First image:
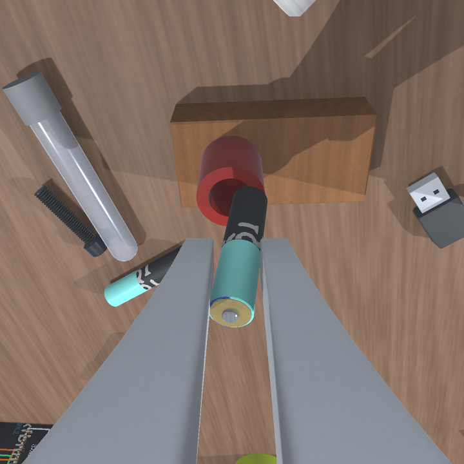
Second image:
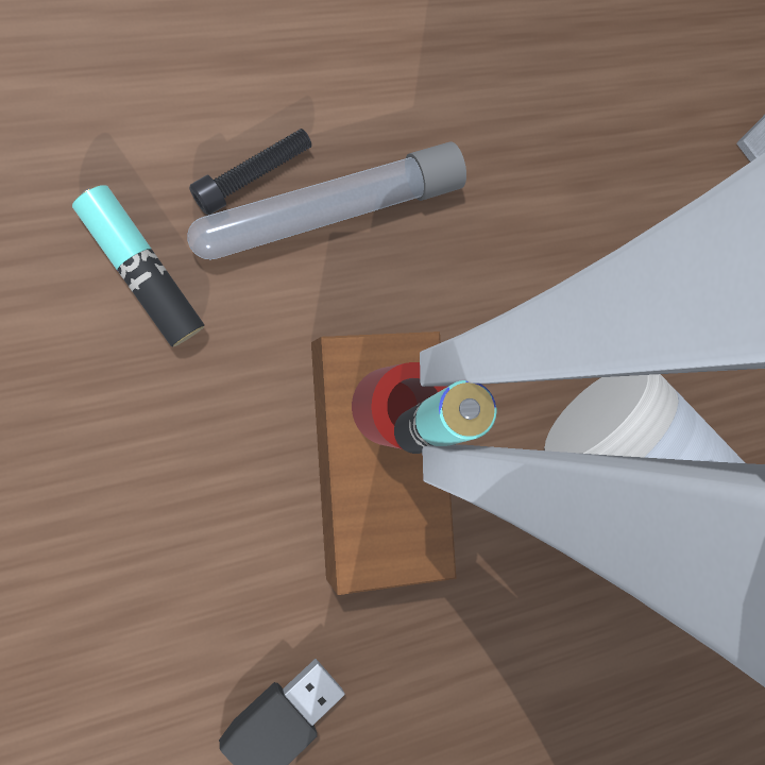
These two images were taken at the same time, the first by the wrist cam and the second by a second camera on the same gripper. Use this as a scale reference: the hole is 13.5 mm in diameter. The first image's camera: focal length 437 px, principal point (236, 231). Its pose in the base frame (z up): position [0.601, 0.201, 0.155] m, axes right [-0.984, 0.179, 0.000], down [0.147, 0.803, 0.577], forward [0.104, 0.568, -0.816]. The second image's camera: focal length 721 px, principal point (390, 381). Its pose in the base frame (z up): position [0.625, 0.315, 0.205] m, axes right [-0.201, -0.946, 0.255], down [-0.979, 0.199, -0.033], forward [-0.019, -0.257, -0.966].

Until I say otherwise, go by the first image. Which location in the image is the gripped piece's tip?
(250, 200)
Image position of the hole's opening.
(230, 198)
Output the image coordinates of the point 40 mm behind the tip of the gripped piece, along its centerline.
(232, 300)
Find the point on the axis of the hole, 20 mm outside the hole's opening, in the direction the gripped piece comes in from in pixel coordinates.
(229, 237)
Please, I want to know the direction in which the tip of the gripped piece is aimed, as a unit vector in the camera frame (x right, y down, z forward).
[0.12, -0.63, 0.76]
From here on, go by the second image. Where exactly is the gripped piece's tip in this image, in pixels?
(415, 431)
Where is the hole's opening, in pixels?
(414, 406)
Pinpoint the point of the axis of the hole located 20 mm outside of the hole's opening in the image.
(442, 406)
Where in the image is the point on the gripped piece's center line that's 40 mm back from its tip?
(462, 411)
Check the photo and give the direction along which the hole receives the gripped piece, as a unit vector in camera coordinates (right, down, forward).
[-0.26, 0.03, 0.97]
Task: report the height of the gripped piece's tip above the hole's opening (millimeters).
1 mm
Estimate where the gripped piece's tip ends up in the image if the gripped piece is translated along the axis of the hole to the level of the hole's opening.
(414, 431)
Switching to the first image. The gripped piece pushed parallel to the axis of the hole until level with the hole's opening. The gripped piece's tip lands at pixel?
(250, 198)
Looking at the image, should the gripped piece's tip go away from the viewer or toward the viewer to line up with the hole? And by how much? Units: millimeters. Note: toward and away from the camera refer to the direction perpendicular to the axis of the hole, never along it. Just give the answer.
0 mm
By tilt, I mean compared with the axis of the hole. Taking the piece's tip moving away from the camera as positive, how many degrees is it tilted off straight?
-4°
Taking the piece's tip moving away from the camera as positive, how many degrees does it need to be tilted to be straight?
4°
